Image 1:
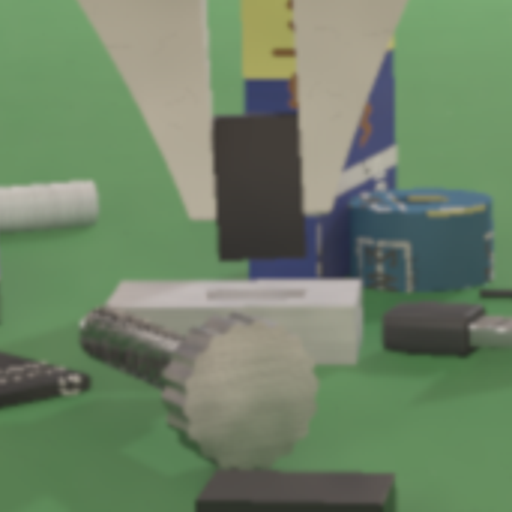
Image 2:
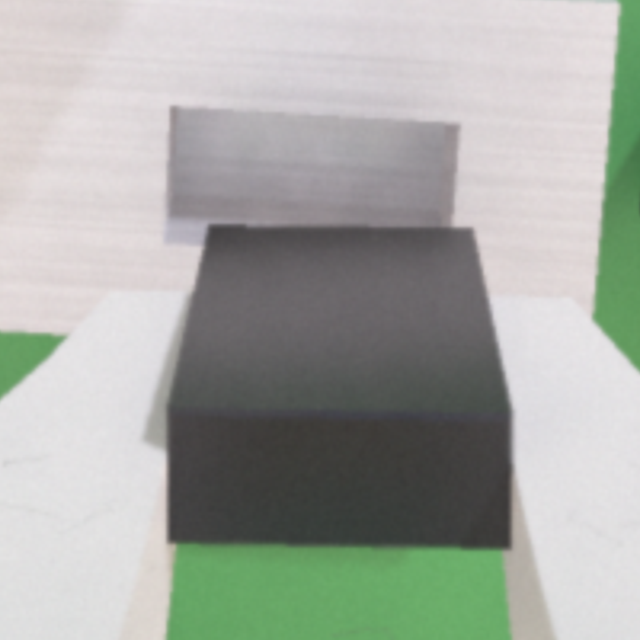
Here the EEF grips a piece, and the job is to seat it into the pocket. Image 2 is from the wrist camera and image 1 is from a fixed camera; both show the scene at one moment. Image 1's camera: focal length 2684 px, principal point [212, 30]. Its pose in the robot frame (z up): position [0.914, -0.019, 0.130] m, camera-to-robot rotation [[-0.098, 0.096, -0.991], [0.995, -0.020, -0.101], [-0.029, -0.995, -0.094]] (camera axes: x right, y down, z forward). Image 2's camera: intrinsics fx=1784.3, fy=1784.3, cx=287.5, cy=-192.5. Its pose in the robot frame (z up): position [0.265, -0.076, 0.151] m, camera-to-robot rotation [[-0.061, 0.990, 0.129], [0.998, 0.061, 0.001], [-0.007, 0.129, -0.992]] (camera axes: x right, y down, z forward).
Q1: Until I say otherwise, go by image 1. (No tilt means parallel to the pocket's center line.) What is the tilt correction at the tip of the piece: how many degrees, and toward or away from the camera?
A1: 2° away from the camera
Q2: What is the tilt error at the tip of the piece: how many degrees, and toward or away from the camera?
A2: 2° toward the camera
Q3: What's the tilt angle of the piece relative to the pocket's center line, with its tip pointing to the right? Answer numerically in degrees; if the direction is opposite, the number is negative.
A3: 1
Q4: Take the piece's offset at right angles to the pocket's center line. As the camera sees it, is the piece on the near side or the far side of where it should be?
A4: the near side
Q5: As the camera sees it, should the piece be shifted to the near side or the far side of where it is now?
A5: the far side
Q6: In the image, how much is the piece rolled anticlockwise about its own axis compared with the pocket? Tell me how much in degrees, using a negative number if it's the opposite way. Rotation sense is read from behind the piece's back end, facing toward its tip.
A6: 3
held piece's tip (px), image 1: [262, 257]
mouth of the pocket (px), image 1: [254, 294]
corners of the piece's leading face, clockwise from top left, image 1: [219, 257], [307, 252], [306, 258], [218, 262]
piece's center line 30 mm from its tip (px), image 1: [256, 124]
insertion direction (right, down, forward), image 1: [0.03, 1.00, 0.09]
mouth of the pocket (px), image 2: [310, 184]
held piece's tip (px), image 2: [340, 277]
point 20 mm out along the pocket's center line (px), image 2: [312, 281]
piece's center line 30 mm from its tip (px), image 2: [339, 463]
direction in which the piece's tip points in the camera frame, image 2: [0.03, -0.10, 0.99]
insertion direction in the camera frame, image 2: [0.01, -0.13, 0.99]
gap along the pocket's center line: 9 mm
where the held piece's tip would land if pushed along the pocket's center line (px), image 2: [337, 233]
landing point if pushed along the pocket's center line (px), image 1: [264, 297]
